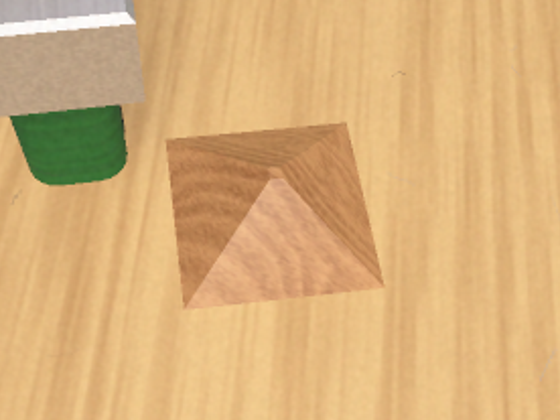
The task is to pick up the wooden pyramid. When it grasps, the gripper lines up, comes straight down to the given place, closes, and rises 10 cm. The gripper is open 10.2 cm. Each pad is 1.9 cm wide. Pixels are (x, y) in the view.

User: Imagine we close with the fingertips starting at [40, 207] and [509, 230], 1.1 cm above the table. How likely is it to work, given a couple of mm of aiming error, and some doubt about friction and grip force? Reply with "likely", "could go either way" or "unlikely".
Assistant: unlikely
